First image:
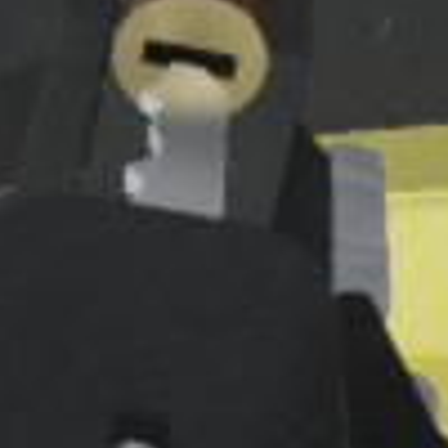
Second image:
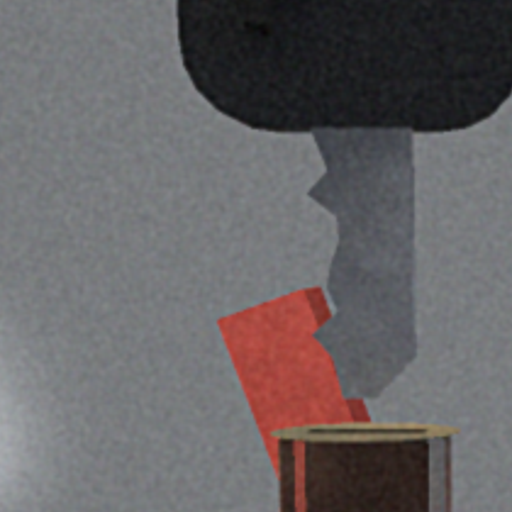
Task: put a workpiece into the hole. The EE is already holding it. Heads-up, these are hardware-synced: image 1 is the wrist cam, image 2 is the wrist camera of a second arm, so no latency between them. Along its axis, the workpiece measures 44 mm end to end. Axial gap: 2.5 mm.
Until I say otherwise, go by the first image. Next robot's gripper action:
It's lined up and straight, so guide it straight in.
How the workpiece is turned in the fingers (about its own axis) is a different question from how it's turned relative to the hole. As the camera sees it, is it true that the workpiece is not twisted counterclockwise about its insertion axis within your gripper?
Yes
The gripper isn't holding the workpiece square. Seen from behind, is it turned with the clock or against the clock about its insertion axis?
It's turned with the clock.
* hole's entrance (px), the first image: (189, 59)
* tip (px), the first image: (184, 74)
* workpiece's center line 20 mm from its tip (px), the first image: (165, 228)
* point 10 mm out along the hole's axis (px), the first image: (182, 126)
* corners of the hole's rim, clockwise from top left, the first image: (145, 37), (240, 56), (233, 80), (139, 62)
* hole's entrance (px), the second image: (367, 431)
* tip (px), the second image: (361, 397)
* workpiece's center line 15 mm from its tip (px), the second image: (357, 192)
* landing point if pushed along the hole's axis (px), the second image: (362, 431)
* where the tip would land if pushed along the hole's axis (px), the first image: (186, 58)
